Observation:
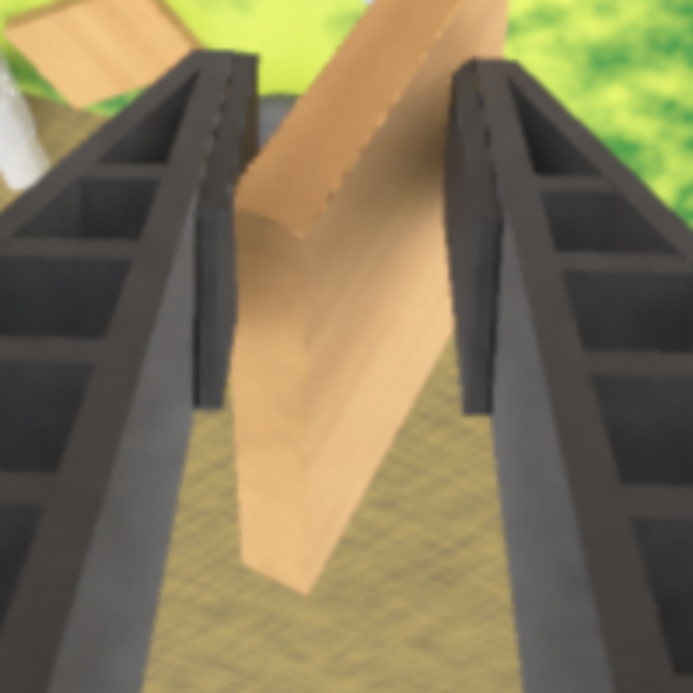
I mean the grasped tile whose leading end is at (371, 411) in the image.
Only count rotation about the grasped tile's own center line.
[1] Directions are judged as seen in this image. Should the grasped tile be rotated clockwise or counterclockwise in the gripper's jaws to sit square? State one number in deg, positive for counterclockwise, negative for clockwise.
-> 25.6
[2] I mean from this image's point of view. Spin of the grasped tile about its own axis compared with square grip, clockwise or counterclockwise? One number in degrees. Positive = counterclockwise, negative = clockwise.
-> -25.6
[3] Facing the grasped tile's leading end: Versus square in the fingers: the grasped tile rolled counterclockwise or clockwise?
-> Counterclockwise
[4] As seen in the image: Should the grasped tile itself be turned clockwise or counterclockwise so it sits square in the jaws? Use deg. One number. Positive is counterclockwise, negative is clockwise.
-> 25.6
